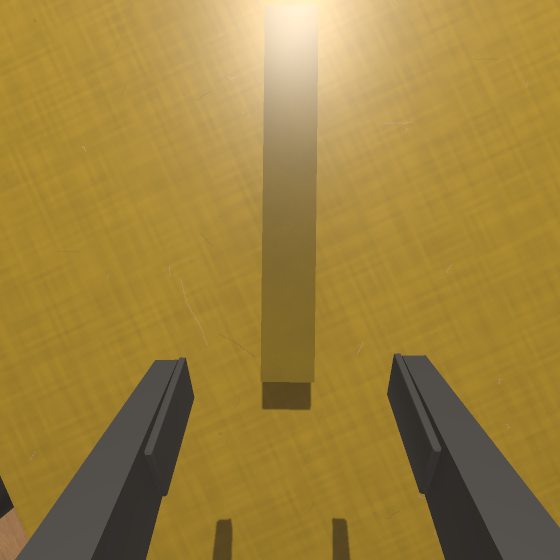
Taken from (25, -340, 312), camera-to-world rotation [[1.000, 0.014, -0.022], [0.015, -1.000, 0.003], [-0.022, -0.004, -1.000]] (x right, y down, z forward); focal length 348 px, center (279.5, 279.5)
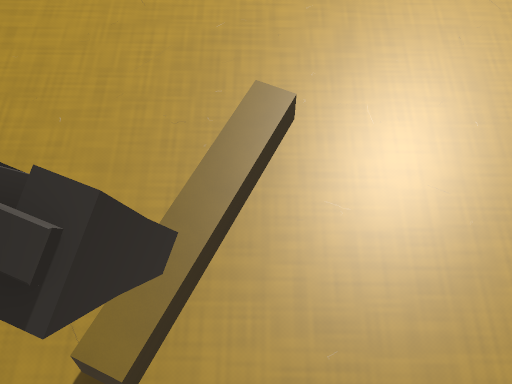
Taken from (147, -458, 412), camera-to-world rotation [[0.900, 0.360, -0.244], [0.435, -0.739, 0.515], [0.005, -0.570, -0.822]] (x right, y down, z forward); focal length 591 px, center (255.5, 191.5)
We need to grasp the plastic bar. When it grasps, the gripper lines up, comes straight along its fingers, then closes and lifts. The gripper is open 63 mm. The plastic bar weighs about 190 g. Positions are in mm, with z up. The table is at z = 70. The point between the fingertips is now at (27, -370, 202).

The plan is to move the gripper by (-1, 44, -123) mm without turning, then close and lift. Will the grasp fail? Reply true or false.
false
